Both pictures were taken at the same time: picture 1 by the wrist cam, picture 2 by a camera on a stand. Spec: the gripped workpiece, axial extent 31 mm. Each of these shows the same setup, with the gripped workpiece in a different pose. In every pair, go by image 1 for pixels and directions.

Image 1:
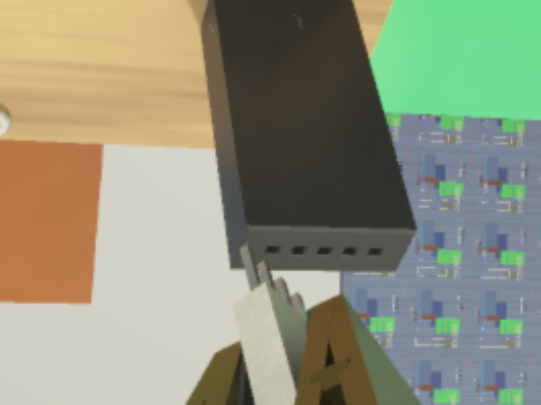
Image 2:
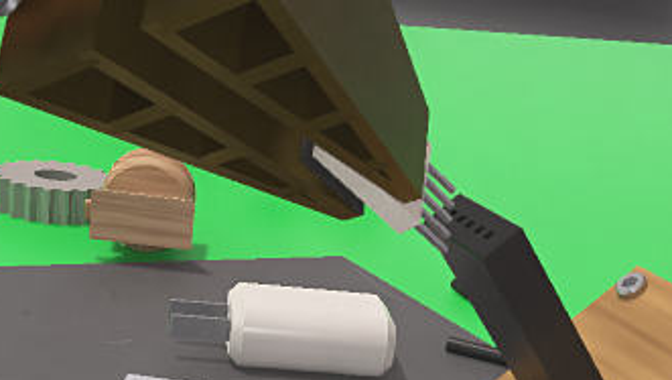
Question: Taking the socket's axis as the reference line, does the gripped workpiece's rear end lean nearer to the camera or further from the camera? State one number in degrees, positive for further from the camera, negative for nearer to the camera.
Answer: -13

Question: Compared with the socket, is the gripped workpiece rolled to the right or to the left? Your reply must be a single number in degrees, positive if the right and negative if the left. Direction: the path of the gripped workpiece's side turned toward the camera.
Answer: 43

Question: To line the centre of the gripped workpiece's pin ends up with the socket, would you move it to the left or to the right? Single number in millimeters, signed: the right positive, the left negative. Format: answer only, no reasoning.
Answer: 6.2

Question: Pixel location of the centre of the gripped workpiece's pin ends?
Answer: (279, 281)

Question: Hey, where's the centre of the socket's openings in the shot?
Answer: (324, 251)

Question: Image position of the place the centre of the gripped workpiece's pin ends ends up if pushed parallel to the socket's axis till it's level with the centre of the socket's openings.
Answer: (270, 224)

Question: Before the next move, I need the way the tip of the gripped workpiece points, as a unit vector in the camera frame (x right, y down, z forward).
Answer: [-0.25, -0.44, 0.87]

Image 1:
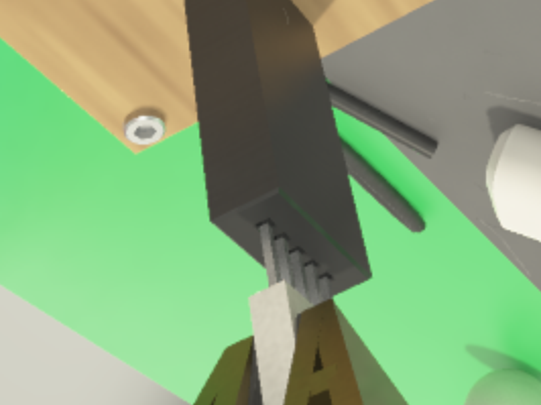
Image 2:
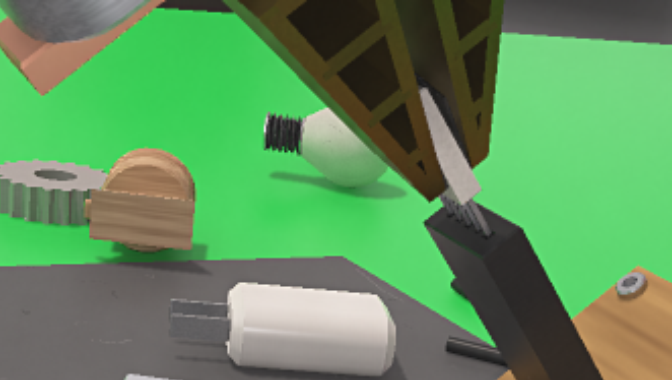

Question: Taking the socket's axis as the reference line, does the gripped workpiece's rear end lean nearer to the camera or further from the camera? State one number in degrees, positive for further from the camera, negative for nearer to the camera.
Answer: 0

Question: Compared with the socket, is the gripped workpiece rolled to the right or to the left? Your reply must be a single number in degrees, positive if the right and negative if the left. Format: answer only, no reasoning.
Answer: 0

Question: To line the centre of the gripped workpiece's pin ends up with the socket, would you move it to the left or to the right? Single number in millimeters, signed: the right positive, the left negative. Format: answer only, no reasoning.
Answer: 0.0

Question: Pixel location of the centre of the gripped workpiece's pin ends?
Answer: (295, 254)

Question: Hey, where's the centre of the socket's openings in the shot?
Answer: (295, 253)

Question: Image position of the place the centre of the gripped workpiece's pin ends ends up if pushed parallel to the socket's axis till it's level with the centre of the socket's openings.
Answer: (295, 253)

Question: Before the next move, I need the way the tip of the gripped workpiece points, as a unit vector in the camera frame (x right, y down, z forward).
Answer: [-0.18, -0.64, 0.74]

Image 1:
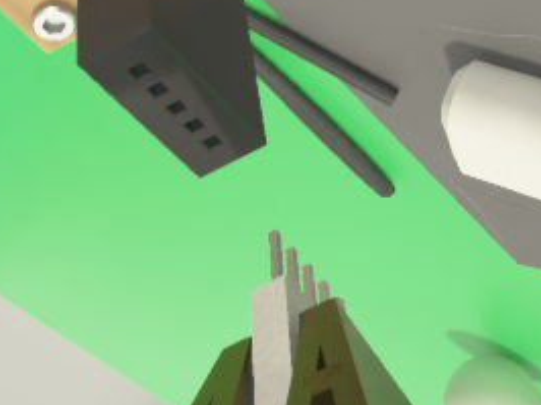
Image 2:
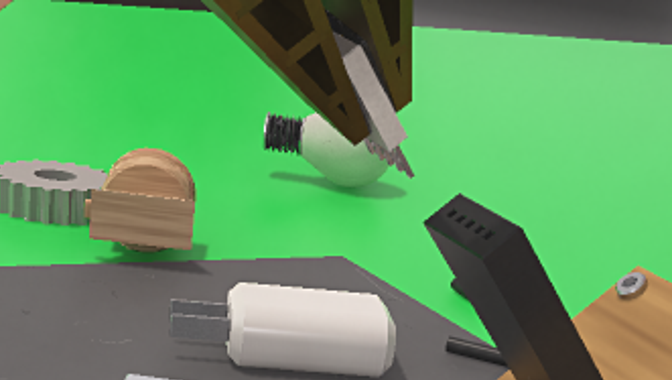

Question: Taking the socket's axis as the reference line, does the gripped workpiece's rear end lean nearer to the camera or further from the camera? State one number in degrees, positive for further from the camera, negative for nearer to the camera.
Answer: -8

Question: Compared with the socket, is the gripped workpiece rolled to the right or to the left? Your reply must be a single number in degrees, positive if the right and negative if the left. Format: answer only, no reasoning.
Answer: -3

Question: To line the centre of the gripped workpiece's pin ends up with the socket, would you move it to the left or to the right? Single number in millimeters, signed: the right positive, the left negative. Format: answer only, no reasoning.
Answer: -12.2

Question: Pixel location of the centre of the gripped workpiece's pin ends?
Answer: (307, 267)

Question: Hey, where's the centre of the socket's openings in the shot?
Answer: (176, 109)

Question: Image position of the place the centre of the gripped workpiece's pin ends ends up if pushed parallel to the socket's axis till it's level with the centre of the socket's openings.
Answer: (300, 230)

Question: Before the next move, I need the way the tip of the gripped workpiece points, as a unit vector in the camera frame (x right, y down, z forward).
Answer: [-0.10, -0.52, 0.85]

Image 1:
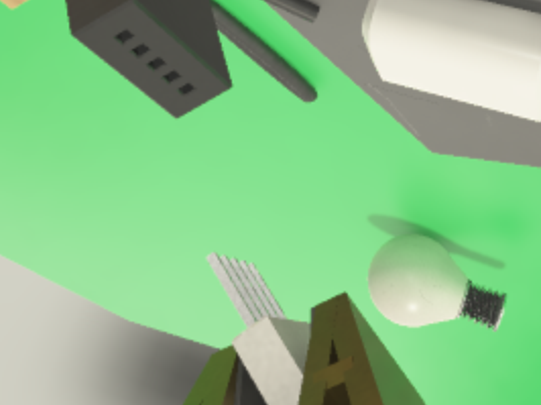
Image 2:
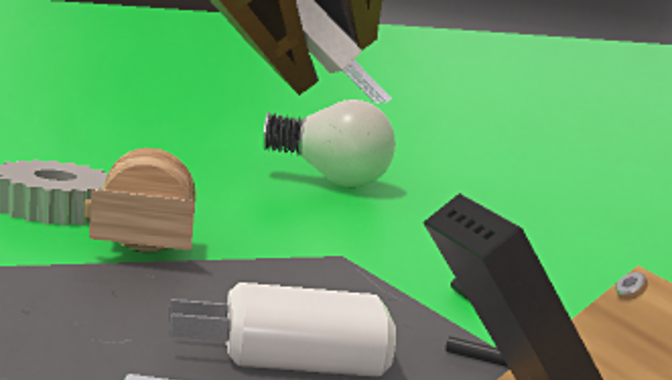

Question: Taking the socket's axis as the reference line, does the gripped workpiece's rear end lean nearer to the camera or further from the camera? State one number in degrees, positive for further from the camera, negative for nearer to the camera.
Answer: 15

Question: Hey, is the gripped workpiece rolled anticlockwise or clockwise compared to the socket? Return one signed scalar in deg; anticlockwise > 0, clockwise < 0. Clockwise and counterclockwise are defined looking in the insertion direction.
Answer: -5

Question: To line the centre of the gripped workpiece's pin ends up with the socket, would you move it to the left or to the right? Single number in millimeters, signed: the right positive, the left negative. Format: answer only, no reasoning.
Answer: -3.3

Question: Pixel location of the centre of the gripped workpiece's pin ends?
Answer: (231, 260)

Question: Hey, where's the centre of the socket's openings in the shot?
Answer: (156, 64)

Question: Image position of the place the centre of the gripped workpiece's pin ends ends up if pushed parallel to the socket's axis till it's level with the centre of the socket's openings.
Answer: (187, 79)

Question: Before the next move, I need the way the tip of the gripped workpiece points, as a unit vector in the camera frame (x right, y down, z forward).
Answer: [-0.54, -0.74, 0.40]

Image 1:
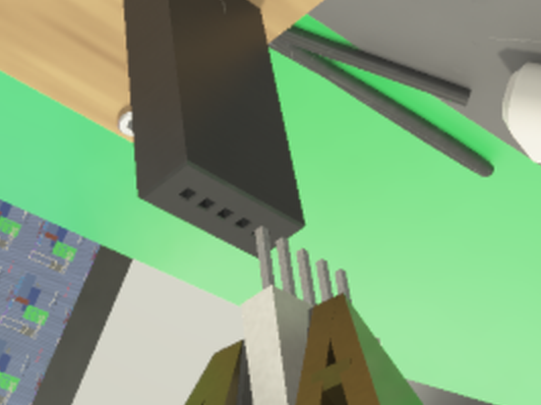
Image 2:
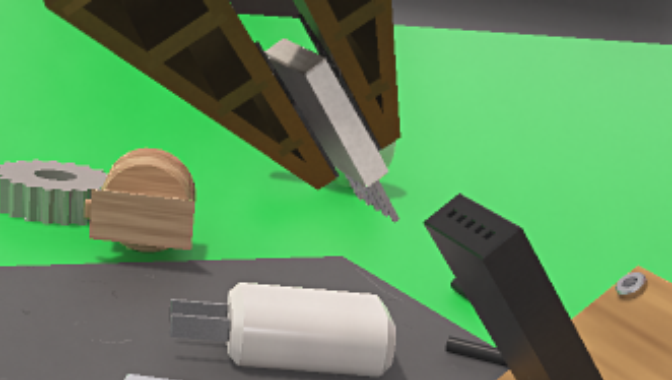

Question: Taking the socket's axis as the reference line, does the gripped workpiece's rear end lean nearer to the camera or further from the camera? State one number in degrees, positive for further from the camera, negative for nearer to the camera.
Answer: 1

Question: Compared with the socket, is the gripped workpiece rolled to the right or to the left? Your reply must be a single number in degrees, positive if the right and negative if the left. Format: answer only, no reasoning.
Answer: 0

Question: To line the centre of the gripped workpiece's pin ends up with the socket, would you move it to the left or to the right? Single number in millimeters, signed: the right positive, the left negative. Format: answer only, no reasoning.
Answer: -8.7

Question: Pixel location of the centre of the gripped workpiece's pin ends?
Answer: (302, 251)

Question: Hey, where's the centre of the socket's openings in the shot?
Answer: (225, 214)

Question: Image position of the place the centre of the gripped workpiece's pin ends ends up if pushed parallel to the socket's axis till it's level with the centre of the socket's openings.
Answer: (280, 146)

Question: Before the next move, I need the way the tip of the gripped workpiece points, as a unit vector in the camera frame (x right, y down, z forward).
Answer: [-0.16, -0.66, 0.74]

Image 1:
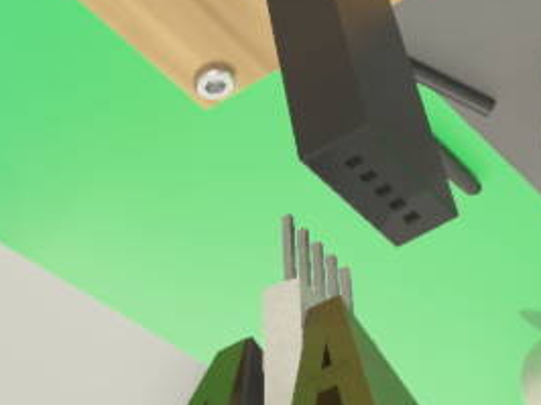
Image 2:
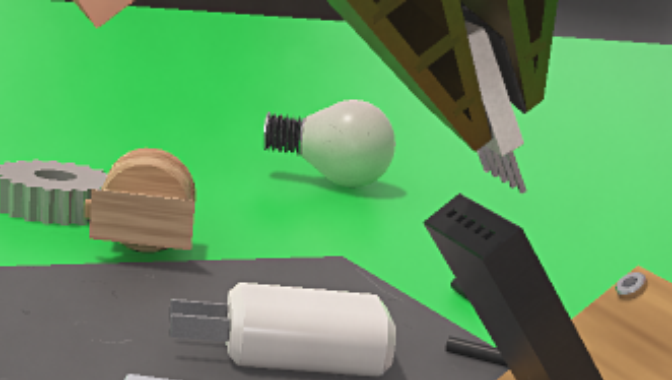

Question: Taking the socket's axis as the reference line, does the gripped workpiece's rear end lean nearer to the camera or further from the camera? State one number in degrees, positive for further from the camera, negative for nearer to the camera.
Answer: 3

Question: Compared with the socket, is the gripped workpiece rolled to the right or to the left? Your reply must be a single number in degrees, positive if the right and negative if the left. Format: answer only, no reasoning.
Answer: 2

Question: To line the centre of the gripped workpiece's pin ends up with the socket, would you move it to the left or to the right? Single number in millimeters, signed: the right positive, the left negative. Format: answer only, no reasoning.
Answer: 8.9

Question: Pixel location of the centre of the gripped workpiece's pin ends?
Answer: (317, 243)

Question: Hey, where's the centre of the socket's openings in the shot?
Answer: (383, 191)

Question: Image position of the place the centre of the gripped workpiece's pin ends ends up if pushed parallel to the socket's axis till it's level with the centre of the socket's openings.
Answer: (313, 225)

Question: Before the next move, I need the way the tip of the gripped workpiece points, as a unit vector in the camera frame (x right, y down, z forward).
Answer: [-0.07, -0.71, 0.70]
